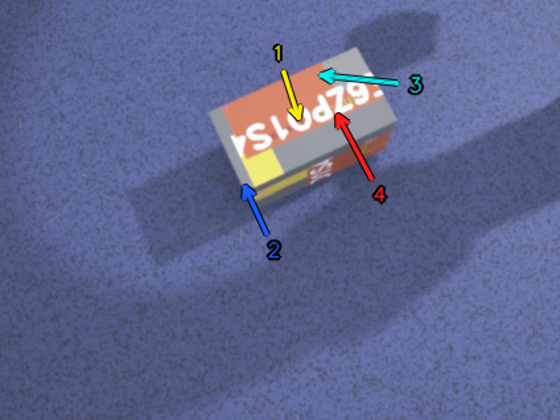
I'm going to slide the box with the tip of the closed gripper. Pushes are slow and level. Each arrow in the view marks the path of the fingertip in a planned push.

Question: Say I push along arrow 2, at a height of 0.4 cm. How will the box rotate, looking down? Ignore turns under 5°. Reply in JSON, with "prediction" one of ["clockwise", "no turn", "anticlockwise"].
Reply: {"prediction": "clockwise"}
